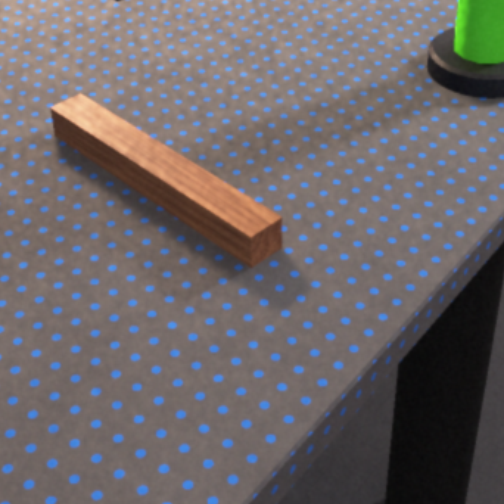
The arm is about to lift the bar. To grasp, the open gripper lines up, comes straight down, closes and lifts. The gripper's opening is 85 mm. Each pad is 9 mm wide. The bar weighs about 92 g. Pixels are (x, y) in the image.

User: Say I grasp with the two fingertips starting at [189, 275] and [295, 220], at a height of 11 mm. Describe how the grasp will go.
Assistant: It's held firmly, and lifts cleanly.
